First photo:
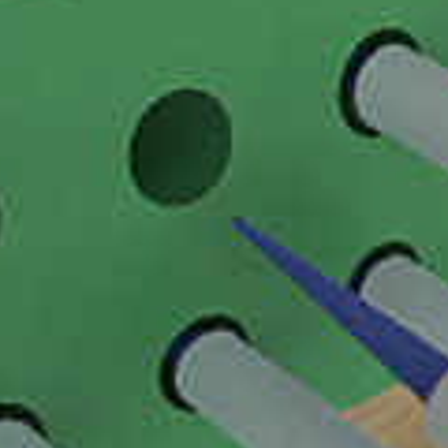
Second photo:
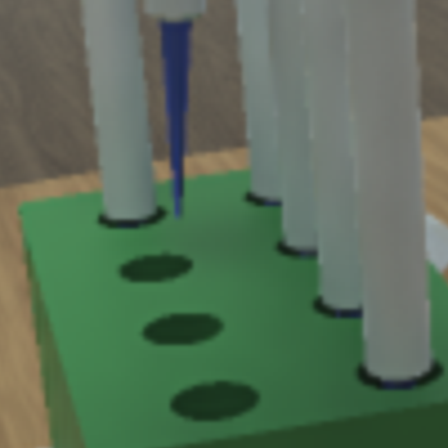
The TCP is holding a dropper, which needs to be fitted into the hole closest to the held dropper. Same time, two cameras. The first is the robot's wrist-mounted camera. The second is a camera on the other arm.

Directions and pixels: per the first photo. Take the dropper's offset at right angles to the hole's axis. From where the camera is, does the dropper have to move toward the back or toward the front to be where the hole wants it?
front

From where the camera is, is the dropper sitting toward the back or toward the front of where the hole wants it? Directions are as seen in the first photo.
back

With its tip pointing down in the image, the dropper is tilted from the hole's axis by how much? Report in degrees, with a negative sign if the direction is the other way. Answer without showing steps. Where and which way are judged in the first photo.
-3

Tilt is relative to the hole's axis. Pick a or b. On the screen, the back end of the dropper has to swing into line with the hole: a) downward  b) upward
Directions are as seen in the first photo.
b

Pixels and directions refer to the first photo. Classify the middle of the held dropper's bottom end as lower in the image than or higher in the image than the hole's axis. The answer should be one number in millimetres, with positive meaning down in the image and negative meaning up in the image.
+3.2

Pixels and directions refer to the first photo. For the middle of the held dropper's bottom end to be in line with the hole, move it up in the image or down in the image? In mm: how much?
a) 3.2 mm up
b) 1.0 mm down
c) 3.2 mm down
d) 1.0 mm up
a

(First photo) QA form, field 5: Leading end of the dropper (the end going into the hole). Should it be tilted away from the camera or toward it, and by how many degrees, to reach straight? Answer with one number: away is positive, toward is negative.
3°

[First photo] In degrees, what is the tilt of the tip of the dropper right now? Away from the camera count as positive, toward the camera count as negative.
-3°
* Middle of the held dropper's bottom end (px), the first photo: (235, 221)
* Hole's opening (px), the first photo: (181, 148)
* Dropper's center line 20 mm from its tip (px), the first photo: (356, 316)
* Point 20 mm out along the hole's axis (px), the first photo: (298, 225)
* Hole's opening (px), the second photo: (155, 268)
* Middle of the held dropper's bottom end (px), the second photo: (178, 216)
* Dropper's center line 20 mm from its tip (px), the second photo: (176, 103)
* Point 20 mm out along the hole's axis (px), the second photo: (143, 157)
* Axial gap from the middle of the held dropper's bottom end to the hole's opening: 8.5 mm
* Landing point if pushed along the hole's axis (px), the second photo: (182, 263)
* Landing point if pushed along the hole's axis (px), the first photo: (189, 189)
